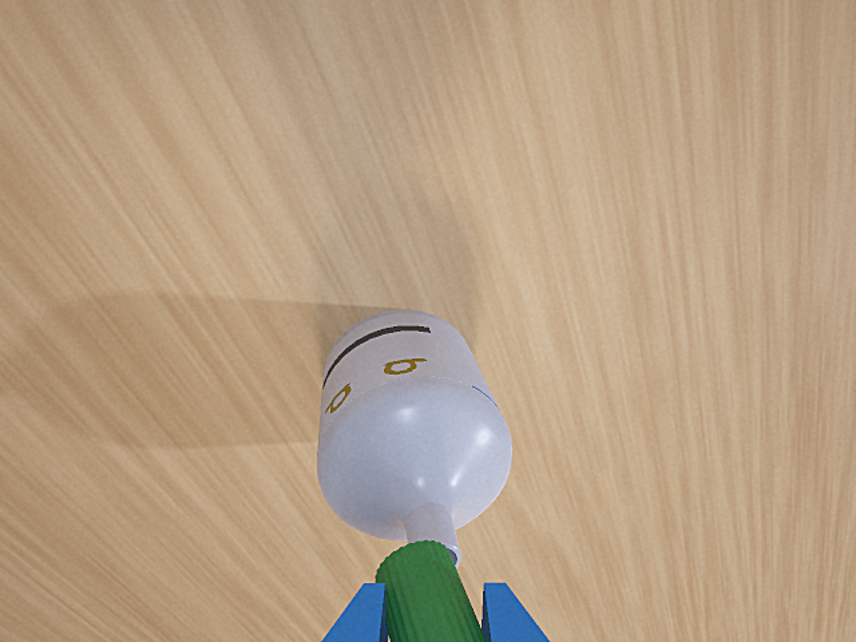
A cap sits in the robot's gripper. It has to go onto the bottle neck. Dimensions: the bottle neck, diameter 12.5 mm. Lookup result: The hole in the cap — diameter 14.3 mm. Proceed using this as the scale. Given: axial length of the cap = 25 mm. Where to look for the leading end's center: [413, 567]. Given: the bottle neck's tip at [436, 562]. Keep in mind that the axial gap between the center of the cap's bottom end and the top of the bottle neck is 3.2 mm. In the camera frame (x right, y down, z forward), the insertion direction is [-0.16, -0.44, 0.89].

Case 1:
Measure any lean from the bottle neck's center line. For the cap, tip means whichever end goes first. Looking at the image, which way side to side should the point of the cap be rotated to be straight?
Right
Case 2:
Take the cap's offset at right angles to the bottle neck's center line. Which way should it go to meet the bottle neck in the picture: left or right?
Right
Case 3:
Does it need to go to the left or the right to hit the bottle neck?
right
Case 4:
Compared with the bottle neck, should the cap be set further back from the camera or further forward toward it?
Further back
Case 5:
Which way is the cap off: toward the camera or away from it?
Toward the camera, 4.2 mm.
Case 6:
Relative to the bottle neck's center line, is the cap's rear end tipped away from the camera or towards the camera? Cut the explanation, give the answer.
Away
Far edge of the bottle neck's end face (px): [439, 578]
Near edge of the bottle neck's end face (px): [433, 544]
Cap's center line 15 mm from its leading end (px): [434, 632]
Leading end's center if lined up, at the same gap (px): [438, 574]
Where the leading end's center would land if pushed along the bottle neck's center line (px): [411, 555]
